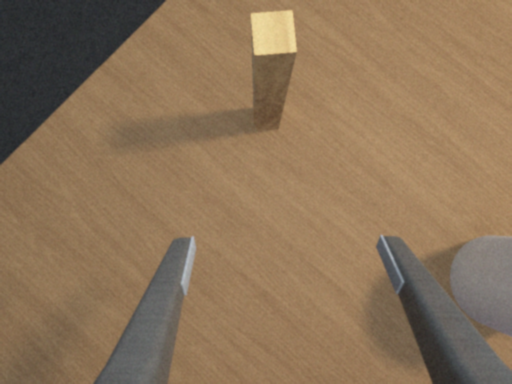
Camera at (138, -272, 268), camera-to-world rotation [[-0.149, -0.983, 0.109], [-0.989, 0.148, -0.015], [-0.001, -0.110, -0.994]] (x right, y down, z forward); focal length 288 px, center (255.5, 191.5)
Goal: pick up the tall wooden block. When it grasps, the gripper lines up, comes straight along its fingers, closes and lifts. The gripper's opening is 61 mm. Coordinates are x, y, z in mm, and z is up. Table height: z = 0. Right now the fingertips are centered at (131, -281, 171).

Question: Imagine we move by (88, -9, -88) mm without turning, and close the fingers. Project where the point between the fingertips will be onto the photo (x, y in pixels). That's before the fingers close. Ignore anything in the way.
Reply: (265, 99)

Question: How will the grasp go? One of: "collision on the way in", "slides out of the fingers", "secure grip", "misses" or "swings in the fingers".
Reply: misses

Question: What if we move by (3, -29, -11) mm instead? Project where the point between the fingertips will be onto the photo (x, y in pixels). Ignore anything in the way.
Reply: (359, 219)

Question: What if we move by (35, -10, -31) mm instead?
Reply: (289, 157)

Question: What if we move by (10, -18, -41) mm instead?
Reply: (311, 209)

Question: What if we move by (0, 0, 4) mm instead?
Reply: (287, 242)

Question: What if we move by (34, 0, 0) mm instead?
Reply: (269, 143)

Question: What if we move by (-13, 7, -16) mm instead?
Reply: (269, 274)

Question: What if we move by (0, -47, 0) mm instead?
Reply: (424, 220)

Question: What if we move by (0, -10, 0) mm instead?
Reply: (316, 236)
